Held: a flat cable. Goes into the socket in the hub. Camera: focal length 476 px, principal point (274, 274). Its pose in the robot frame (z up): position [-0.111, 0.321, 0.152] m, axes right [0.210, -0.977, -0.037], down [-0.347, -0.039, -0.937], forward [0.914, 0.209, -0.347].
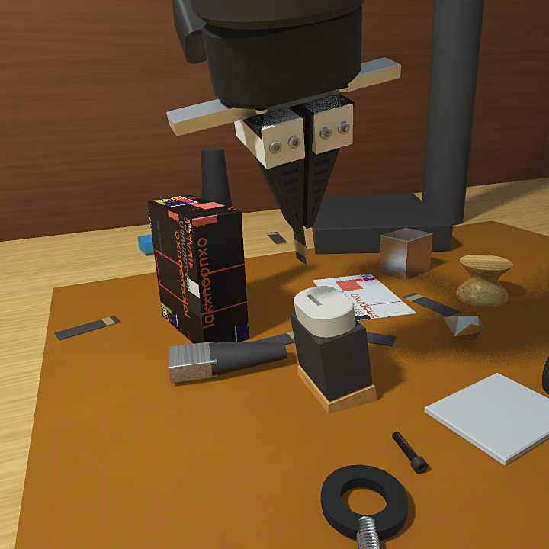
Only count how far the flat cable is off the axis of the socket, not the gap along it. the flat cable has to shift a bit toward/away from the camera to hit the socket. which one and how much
toward, 2.2 mm
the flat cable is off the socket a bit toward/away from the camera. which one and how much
away, 2.2 mm
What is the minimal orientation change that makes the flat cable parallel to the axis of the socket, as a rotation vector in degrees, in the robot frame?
[-1, -2, 0]
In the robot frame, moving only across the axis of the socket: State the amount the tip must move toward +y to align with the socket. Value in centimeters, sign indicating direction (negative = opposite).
-0.31
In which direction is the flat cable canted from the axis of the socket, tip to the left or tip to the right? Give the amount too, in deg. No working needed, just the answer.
Left, 2°
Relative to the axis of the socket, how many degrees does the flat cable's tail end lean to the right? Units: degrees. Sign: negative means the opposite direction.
2
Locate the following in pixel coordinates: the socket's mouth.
(314, 299)
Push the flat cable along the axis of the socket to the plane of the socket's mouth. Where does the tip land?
(308, 298)
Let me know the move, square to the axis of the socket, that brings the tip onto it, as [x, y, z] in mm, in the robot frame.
[-1.6, -3.1, 0.3]
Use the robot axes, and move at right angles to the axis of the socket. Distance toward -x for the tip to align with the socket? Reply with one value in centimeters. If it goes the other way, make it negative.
0.16
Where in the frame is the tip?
(302, 261)
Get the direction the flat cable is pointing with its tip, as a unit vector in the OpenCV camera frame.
[0.14, 0.92, 0.36]
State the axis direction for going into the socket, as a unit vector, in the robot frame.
[0.08, -0.13, -0.99]
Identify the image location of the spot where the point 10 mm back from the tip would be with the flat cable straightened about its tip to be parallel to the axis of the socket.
(299, 242)
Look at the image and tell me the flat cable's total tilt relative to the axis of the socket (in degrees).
3°
